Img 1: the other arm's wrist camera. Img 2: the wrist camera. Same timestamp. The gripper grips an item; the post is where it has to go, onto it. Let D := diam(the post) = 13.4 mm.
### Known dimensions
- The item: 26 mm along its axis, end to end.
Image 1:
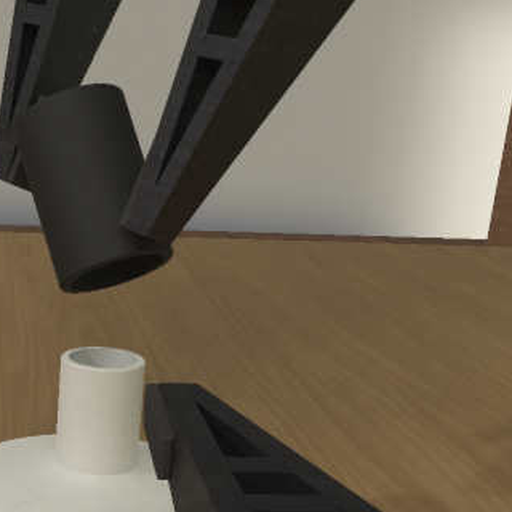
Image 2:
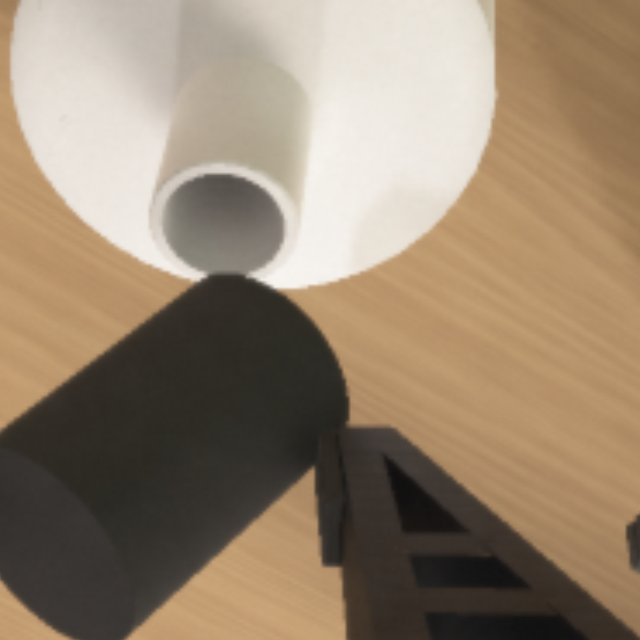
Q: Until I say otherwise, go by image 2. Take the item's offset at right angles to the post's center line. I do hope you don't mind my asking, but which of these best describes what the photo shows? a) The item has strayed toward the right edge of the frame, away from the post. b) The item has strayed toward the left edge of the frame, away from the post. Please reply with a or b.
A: a
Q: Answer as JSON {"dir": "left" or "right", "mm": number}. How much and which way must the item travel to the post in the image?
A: {"dir": "left", "mm": 5.4}
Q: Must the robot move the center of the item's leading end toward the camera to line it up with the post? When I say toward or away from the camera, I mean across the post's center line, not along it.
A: Yes
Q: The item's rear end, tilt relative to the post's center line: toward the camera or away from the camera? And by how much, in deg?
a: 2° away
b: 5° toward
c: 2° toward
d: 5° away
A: d
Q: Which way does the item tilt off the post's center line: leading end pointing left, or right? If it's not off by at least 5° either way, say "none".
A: Right
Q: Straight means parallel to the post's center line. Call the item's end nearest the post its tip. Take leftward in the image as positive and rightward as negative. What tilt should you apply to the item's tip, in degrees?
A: 32°
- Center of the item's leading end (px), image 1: (116,272)
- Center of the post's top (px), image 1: (103,357)
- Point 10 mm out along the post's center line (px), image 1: (107,296)
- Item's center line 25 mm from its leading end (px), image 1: (70,119)
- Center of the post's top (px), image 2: (223,226)
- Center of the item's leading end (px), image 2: (263,366)
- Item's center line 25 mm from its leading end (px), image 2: (54,540)
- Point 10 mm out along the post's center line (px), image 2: (209,296)
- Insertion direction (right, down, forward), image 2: [0.13, -0.68, 0.72]
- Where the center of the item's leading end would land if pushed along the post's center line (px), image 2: (279,257)
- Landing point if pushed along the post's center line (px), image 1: (109,368)
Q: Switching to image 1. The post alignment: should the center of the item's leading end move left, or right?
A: Left
